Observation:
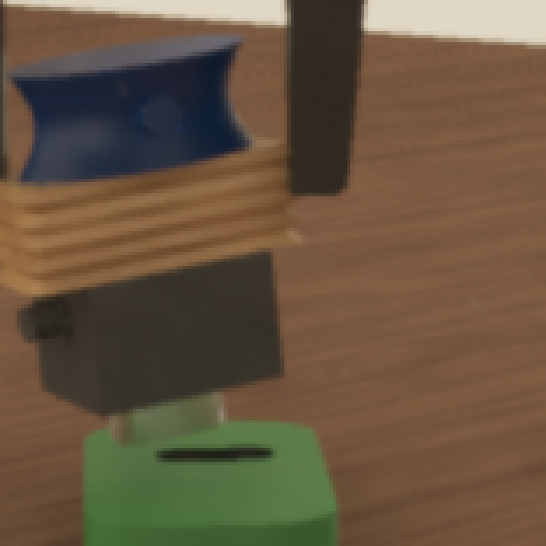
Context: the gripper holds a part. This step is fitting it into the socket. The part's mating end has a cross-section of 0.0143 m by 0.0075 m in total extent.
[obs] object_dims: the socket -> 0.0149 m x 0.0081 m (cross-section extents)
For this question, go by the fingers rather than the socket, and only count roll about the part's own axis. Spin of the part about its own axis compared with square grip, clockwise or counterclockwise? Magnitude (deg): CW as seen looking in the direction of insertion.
24 deg counterclockwise
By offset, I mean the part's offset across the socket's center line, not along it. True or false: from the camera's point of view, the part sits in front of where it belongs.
True
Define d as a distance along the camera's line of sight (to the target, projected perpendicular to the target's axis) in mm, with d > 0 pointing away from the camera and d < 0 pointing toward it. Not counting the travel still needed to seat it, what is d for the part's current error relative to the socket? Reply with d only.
-7.8
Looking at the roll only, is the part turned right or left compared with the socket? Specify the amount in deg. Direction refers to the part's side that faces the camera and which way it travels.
24 deg right
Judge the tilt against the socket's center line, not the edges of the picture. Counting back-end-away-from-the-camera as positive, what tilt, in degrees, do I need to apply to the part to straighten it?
3 degrees
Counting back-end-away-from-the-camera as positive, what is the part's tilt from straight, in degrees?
-3 degrees
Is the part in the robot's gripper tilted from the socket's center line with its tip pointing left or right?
Right
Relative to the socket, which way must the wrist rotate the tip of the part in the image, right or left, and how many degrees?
Left, 5 degrees
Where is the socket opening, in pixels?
(214, 454)
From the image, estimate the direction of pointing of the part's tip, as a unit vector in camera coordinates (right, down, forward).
[0.10, 0.98, 0.16]
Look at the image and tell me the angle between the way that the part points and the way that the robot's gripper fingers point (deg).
5
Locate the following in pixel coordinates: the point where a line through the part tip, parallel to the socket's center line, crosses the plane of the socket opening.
(168, 469)
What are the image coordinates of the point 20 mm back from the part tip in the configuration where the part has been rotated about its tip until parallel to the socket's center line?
(164, 273)
